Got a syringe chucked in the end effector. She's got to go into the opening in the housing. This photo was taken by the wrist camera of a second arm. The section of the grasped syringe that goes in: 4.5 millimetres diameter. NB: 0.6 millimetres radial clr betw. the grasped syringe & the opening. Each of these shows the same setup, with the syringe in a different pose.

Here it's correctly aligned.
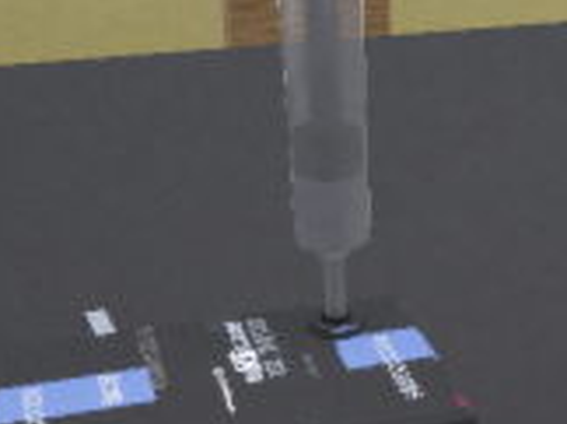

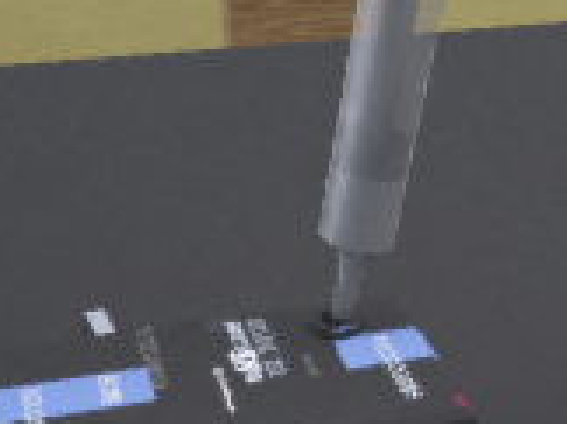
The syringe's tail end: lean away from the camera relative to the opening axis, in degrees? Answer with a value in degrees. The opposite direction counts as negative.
3.0

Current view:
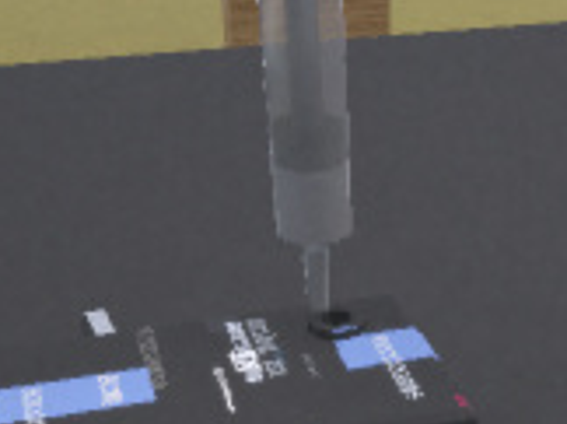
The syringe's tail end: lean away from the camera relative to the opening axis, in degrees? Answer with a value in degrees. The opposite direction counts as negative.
0.0

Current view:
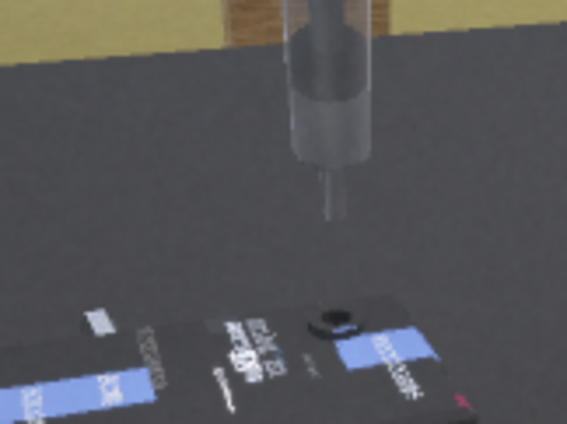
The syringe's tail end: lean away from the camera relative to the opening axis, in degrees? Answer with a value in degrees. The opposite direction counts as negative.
-18.2

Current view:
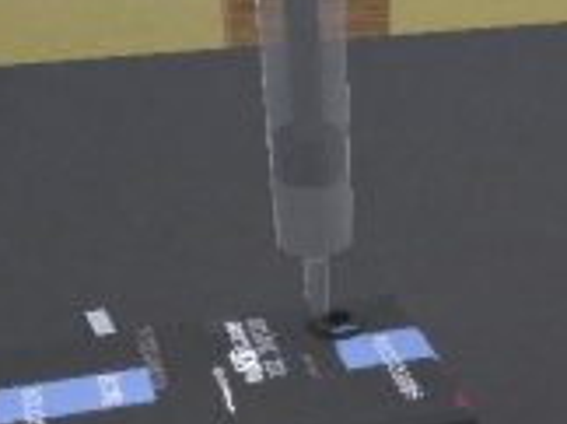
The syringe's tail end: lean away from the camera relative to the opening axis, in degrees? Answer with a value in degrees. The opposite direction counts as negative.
-5.4
